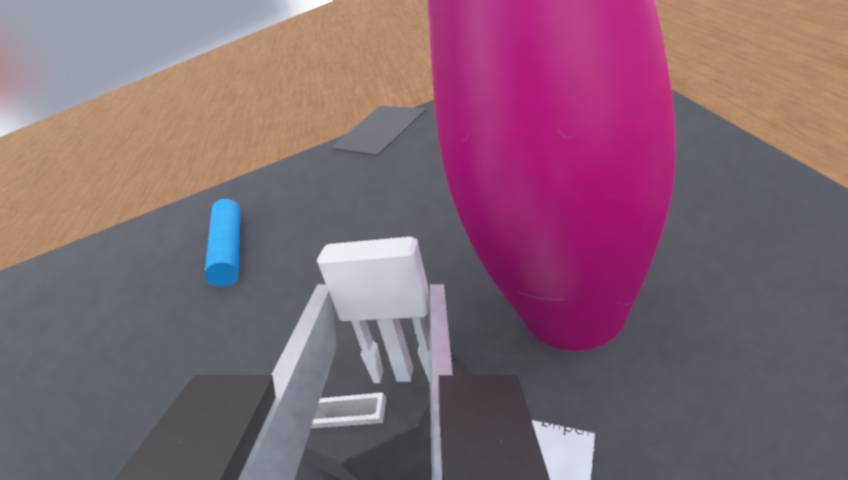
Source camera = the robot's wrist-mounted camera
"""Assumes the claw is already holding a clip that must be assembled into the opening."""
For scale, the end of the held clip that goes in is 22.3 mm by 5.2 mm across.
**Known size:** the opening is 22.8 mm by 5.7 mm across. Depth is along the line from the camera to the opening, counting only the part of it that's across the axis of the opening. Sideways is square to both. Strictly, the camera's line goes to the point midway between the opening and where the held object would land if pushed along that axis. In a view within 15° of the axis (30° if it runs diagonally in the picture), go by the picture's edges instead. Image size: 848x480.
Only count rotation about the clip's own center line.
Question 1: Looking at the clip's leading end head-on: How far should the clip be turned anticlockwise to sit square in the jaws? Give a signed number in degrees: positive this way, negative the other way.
-7.8
